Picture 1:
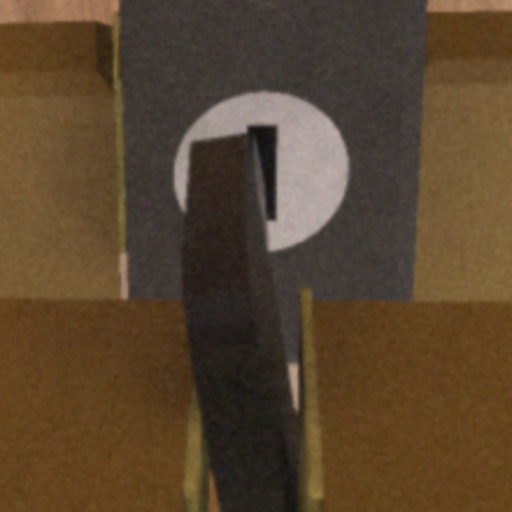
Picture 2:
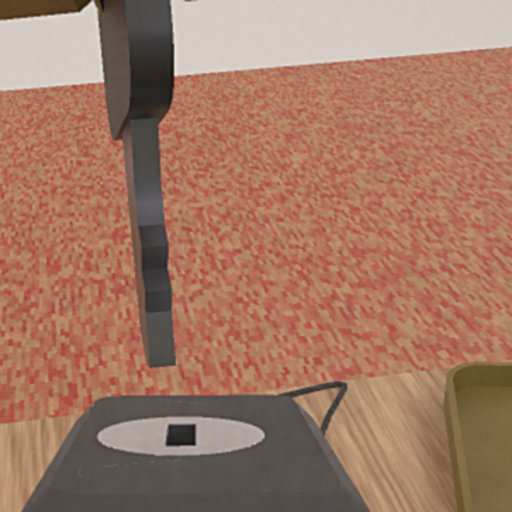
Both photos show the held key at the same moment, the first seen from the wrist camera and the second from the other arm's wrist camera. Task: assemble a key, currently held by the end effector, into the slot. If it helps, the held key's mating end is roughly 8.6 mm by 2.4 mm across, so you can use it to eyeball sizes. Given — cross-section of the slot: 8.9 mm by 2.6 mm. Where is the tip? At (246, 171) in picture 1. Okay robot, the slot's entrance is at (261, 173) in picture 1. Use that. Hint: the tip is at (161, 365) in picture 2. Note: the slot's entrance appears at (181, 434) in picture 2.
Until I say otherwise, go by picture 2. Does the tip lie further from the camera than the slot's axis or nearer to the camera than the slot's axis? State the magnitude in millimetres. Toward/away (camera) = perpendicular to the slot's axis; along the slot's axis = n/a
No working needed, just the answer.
further, 3 mm

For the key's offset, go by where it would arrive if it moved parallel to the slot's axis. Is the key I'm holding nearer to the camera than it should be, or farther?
It's farther than it should be.

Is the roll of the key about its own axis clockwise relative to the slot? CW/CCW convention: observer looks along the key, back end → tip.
no

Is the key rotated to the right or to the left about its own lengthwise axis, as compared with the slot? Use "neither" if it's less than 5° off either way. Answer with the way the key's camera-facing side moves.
right

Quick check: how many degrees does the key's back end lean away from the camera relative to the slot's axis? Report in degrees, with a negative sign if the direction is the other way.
+3

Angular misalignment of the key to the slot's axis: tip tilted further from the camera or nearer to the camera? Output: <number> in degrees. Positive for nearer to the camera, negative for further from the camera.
+3

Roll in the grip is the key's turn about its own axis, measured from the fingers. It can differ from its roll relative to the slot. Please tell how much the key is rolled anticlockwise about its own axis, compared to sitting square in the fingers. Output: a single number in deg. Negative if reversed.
+9

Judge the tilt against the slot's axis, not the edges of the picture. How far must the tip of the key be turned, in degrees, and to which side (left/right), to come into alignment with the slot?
5 degrees, left

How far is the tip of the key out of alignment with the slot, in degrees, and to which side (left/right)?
5 degrees, right
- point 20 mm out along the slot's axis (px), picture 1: (289, 291)
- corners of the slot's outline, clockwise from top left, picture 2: (167, 423), (195, 423), (196, 446), (164, 446)
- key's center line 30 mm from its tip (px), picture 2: (129, 19)
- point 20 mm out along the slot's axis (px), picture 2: (179, 203)
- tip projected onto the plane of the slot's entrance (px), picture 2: (162, 427)
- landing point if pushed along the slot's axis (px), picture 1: (240, 142)
